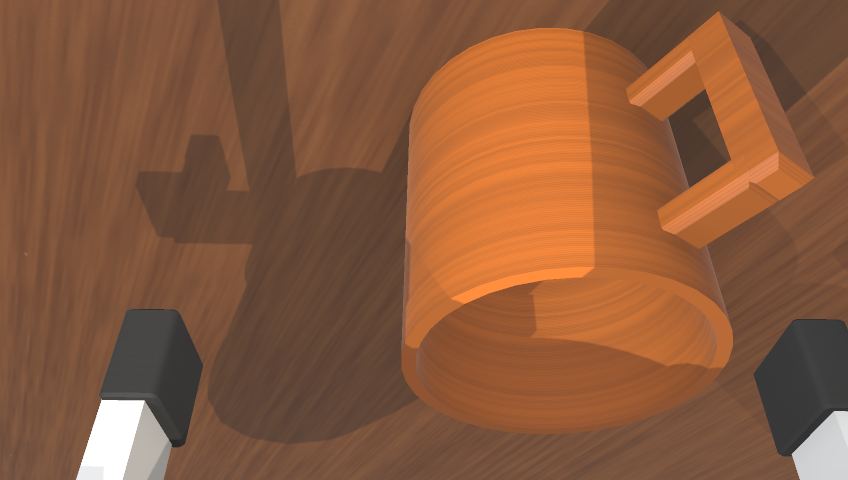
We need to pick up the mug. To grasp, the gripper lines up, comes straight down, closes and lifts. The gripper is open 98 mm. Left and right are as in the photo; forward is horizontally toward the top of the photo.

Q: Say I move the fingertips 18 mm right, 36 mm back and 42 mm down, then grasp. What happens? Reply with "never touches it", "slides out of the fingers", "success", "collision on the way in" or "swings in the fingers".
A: success

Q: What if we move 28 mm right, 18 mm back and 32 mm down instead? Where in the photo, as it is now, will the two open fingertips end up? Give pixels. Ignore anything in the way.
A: (374, 257) and (827, 264)

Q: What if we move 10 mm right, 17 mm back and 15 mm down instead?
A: (281, 320) and (770, 327)
